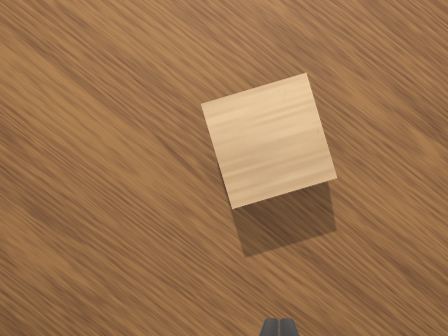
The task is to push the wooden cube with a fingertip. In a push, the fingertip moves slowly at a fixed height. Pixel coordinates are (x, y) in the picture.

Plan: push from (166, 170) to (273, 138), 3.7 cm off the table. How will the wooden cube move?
It slides along with almost no turn.
